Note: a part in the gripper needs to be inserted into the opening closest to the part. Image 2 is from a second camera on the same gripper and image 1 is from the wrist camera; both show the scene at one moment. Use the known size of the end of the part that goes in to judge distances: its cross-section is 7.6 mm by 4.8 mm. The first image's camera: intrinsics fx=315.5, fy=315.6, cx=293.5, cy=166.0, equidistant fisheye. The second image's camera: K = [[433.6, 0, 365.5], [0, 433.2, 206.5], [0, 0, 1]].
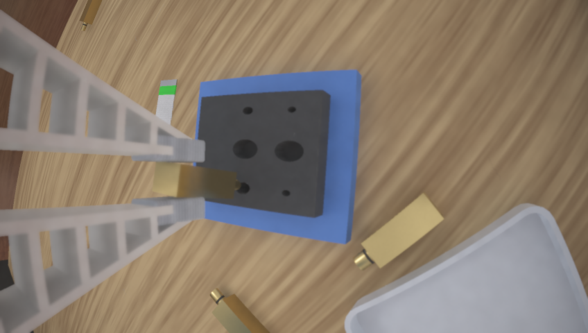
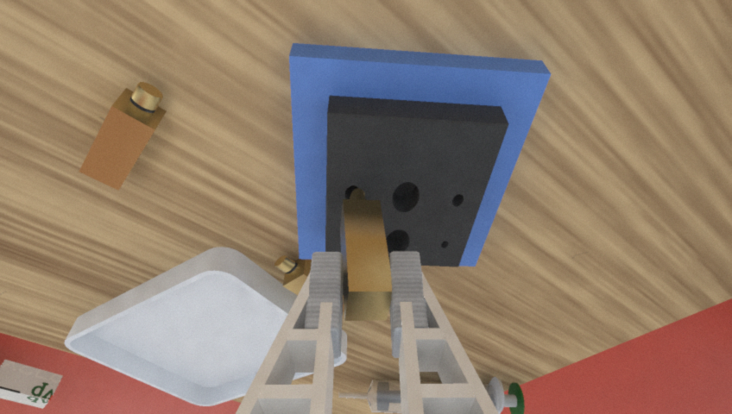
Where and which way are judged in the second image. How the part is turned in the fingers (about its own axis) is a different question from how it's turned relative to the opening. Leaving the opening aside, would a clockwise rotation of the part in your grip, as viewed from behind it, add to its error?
Yes
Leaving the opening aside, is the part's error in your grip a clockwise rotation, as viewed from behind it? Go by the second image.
Yes
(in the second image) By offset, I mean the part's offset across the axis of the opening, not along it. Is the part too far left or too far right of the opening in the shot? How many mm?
Right, 2 mm
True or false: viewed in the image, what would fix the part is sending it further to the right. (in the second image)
False
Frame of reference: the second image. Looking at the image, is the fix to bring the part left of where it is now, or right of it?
The fix is to bring it left.
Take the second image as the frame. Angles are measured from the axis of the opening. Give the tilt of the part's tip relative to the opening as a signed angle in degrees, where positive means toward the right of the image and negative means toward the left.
-4°
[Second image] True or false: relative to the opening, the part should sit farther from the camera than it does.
True
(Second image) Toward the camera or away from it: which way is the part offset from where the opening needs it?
Toward
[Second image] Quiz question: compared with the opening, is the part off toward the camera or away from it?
Toward it
